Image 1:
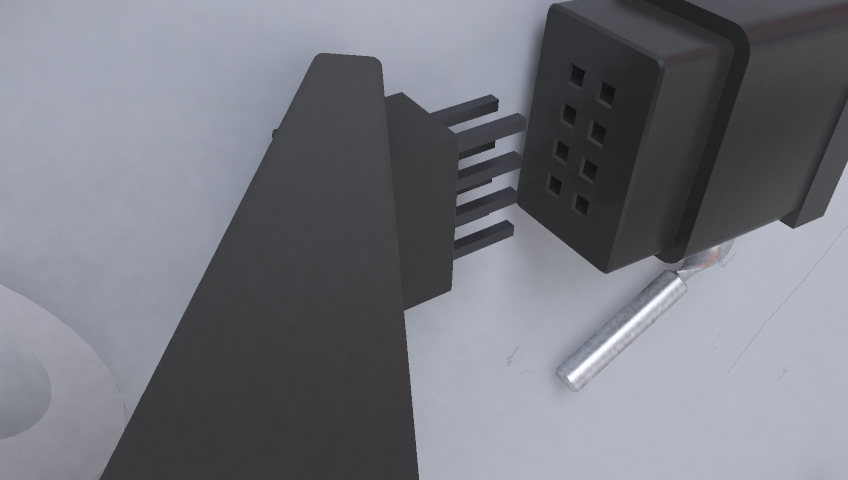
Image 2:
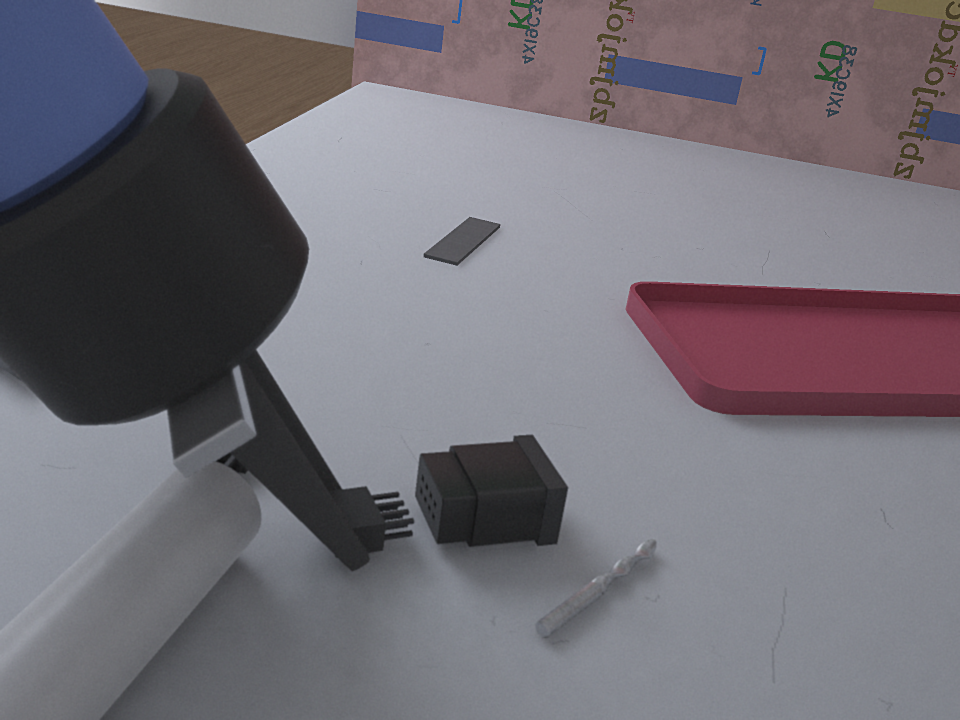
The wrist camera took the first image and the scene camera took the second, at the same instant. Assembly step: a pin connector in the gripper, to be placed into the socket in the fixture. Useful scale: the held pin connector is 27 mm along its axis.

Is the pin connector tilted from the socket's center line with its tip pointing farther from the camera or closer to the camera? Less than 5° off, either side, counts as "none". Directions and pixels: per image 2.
none

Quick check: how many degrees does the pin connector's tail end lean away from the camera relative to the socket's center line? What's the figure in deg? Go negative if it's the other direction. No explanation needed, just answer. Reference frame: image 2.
-3

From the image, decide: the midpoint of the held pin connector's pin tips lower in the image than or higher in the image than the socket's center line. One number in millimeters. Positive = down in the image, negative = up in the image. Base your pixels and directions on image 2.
+4.6

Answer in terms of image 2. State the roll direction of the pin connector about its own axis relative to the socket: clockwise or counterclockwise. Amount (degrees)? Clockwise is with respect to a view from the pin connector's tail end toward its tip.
0°

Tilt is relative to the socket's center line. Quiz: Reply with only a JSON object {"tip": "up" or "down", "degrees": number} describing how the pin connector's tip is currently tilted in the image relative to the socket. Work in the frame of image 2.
{"tip": "up", "degrees": 3}

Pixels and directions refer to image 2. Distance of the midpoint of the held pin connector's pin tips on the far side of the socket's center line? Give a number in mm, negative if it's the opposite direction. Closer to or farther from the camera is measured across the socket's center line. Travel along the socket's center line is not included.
-0.3

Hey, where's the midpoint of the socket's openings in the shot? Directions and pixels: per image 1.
[577, 143]

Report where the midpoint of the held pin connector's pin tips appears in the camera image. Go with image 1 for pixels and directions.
[502, 167]

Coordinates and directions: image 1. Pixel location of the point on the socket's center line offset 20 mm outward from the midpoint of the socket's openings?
[442, 182]

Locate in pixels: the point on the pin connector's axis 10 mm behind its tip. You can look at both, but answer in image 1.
[434, 191]

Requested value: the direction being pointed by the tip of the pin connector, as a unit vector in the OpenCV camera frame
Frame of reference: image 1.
[0.84, -0.33, 0.44]

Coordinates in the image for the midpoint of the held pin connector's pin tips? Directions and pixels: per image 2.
[405, 513]

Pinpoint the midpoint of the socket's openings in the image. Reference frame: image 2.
[428, 497]

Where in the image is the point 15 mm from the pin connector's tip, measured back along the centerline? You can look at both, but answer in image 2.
[362, 519]

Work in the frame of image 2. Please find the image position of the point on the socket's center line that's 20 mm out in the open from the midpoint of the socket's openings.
[370, 502]

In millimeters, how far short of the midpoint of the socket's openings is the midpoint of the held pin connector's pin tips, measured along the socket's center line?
8.4 mm

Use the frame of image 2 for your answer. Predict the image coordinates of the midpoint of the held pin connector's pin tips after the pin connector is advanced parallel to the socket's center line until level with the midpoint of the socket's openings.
[429, 511]

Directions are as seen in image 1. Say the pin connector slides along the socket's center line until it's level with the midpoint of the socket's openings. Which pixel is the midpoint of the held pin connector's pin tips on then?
[554, 151]

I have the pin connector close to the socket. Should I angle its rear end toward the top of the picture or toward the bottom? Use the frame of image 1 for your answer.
Top

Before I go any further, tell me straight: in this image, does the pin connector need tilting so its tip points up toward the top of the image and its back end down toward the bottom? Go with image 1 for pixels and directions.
No

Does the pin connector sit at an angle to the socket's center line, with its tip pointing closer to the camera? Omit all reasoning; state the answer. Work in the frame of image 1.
Yes

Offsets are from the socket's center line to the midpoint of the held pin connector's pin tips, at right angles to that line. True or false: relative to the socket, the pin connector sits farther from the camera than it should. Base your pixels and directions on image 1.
True
